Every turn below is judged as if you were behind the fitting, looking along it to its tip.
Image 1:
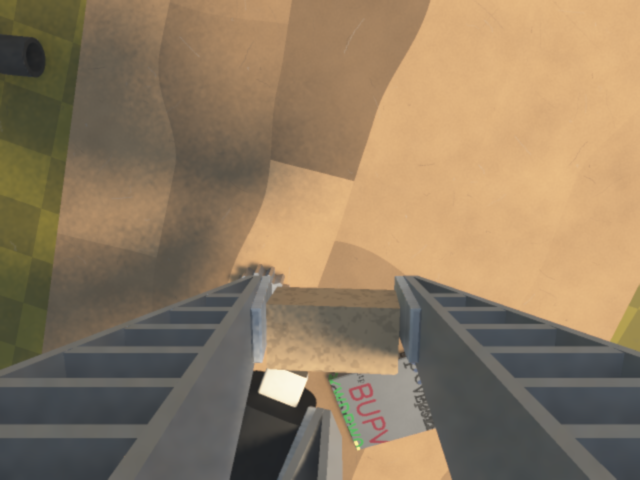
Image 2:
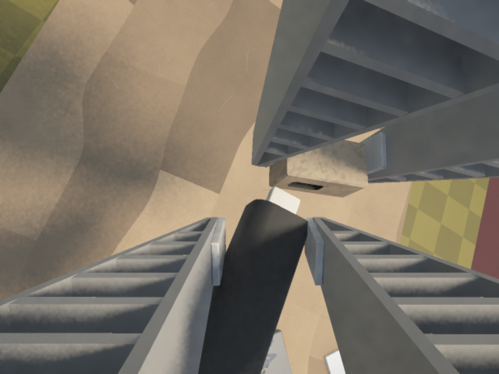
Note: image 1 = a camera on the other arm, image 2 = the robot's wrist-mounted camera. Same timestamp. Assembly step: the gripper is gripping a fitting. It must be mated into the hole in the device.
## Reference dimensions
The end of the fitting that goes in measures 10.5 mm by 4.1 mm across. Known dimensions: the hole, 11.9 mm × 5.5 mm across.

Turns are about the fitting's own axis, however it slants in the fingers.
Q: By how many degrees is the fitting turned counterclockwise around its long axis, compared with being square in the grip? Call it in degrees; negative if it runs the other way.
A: -22
